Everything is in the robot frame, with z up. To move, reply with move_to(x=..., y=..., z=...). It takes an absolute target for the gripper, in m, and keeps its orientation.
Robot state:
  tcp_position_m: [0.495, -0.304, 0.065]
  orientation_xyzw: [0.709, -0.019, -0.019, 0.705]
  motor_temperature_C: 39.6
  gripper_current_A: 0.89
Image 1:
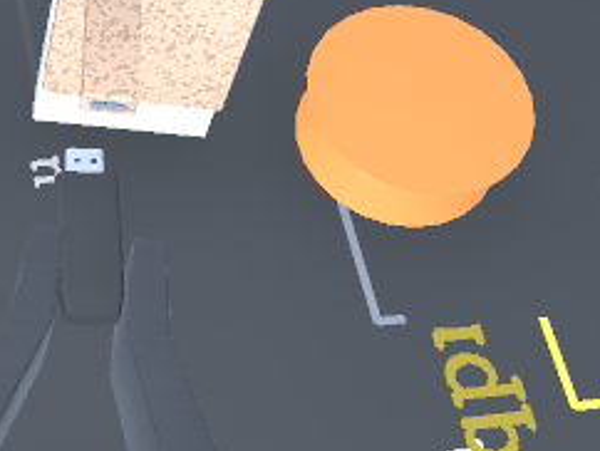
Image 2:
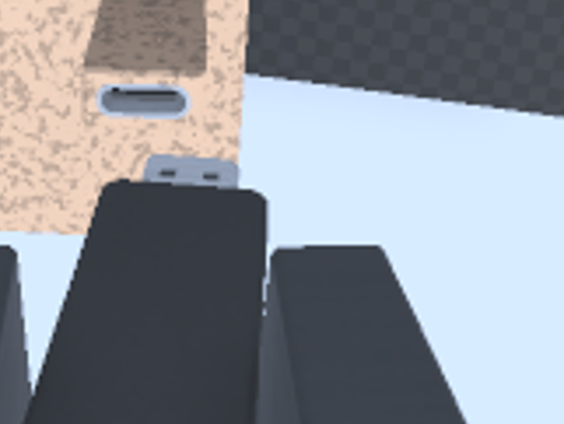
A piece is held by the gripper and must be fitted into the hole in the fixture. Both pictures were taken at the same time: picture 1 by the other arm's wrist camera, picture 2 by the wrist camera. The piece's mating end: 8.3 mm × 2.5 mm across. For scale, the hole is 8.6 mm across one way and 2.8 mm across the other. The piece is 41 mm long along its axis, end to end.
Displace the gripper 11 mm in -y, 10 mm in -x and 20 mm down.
move_to(x=0.485, y=-0.315, z=0.045)
